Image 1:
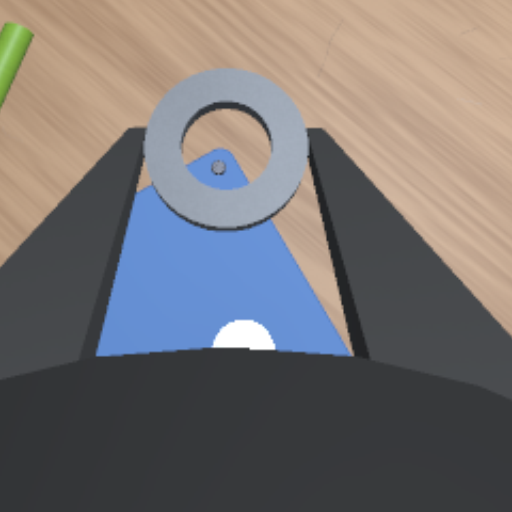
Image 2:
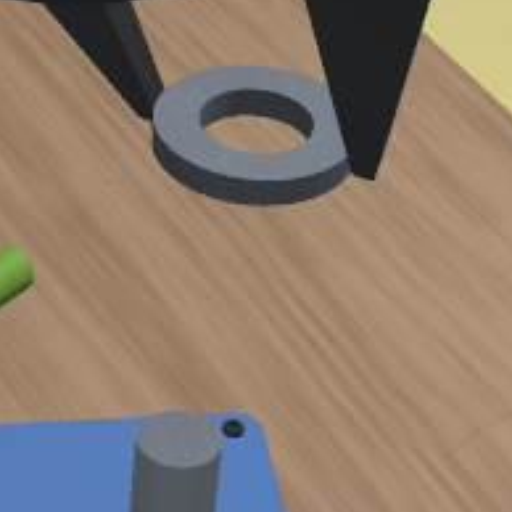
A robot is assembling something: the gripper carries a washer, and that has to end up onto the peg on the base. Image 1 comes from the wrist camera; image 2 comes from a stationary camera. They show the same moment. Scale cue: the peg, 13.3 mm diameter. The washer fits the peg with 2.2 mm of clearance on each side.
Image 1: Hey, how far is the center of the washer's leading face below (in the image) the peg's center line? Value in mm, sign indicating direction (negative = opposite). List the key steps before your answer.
Bottom at [226, 151], peg at [243, 352]
Gap along the axis ≈ 30.0 mm
Pushed straight on, it lands at [226, 187]
Its miss has a component of 164.9 px up in the image
Scale that way ≈ 4.64 px/mm
Offset = 164.9 / 4.64 = 35.5 mm
Final answer: -35.5
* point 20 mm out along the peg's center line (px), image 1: [245, 346]
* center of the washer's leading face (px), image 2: [253, 147]
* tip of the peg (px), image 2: [179, 438]
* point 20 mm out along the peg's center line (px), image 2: [189, 334]
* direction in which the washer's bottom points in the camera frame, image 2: [-0.03, 0.73, 0.68]
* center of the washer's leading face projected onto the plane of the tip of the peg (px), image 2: [235, 302]
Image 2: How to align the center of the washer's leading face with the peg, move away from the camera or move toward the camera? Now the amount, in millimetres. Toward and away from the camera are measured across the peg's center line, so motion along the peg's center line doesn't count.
toward, 35.2 mm
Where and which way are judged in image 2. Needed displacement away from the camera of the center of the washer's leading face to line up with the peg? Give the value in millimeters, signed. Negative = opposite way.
-35.2
